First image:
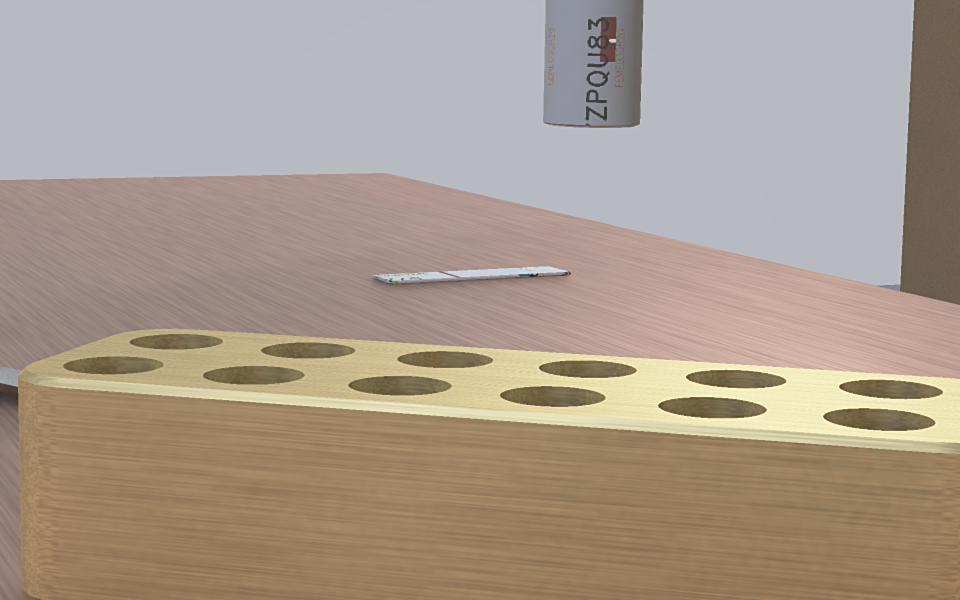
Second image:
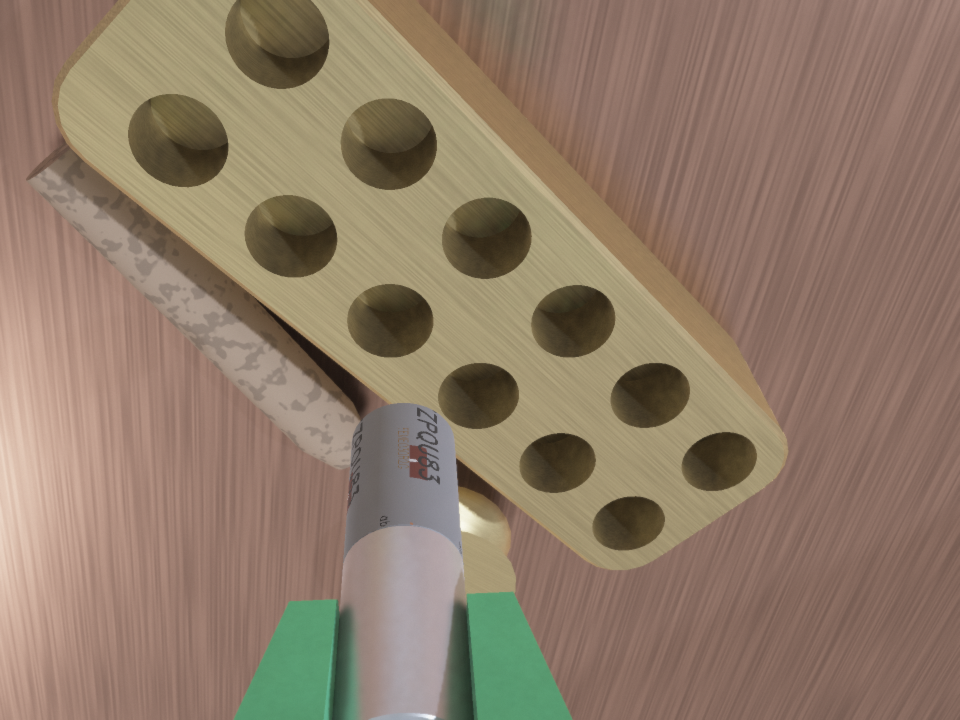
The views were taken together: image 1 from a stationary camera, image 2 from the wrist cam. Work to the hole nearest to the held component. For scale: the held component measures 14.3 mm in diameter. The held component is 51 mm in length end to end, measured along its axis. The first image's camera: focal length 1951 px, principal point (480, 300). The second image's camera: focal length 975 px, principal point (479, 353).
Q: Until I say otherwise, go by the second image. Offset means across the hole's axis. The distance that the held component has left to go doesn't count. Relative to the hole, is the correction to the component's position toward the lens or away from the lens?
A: Away from the lens
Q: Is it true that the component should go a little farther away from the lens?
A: Yes
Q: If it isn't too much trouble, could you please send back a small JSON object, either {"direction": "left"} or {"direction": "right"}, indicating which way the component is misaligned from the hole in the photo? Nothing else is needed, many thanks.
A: {"direction": "right"}
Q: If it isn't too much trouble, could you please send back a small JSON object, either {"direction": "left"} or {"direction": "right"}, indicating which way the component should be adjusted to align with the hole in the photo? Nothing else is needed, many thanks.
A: {"direction": "left"}
